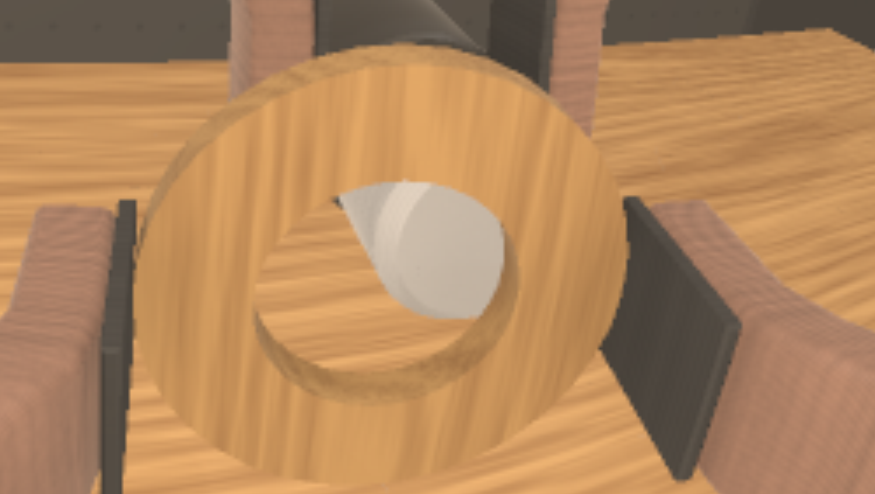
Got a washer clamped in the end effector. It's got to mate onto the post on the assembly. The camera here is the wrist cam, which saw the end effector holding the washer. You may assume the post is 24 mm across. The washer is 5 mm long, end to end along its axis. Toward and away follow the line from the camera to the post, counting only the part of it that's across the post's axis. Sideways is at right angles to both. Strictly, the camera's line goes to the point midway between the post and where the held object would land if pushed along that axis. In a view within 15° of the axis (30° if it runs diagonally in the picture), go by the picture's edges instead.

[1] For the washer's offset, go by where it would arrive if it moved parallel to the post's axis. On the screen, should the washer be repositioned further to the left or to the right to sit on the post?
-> It should be repositioned further to the right.

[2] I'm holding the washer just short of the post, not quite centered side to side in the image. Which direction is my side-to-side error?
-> Leftward.

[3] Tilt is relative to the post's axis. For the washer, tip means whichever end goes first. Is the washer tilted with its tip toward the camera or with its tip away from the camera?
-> It's tilted 5° with its tip away from the camera.

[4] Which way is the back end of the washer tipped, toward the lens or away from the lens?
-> Toward the lens

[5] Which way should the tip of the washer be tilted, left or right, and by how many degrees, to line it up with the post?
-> Left, 5 degrees

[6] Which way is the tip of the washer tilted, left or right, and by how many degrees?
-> Right, 5 degrees

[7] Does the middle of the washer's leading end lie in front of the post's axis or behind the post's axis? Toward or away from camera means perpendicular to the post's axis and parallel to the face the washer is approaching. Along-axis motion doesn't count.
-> in front
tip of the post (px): [488, 237]
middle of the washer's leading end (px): [379, 270]
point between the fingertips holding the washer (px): [381, 278]
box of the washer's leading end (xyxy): [137, 45, 606, 450]
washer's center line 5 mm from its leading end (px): [388, 298]
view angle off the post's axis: 39 degrees
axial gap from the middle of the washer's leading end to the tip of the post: 6.6 mm
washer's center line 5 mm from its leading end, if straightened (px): [394, 299]
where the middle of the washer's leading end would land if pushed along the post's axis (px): [361, 235]
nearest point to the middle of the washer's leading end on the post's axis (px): [511, 270]
